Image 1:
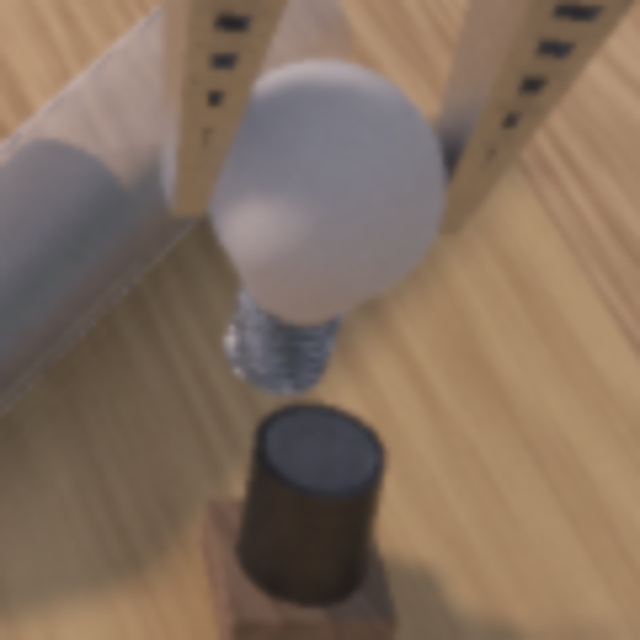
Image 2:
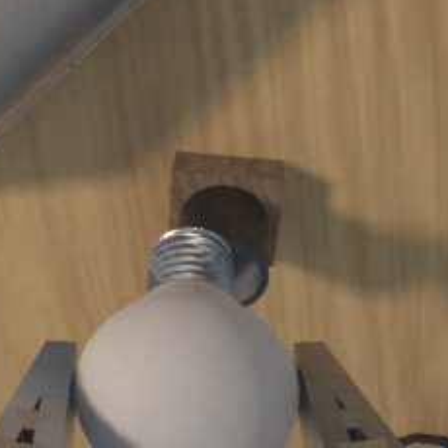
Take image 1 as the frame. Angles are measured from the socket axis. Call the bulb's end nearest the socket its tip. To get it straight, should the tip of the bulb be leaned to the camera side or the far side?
Lean it 3° to the camera side.

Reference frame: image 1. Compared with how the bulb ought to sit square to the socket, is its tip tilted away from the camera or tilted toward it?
Away from the camera

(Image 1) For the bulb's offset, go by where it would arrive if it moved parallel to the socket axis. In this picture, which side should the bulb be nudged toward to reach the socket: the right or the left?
It should be nudged toward the right.

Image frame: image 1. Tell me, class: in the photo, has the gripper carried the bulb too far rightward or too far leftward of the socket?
It has carried it too far leftward.

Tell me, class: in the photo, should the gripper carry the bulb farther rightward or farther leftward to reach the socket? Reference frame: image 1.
It should carry it farther rightward.

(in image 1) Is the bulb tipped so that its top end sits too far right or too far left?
right

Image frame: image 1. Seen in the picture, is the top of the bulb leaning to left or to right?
right

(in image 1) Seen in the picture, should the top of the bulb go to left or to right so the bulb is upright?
left

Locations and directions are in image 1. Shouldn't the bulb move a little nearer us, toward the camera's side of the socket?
Yes
